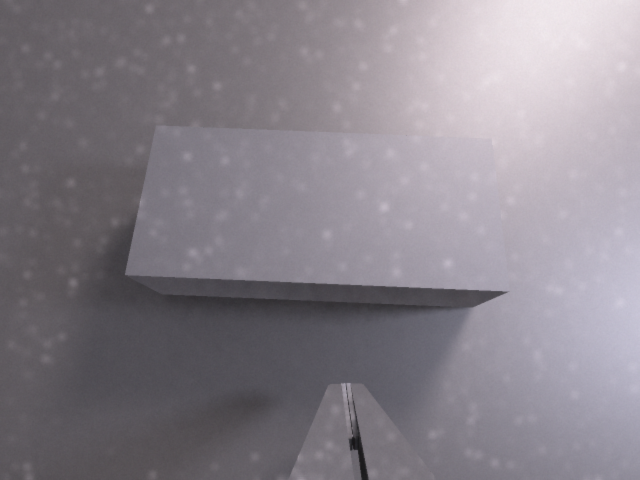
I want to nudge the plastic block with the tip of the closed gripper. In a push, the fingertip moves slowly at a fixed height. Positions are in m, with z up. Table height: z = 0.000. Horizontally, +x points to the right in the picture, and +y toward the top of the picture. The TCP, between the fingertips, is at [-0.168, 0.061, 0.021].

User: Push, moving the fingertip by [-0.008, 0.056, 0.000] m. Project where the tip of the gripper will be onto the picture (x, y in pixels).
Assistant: [324, 240]

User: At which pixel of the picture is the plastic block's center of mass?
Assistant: [319, 219]

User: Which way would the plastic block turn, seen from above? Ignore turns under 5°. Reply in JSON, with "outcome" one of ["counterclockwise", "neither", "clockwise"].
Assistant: {"outcome": "neither"}
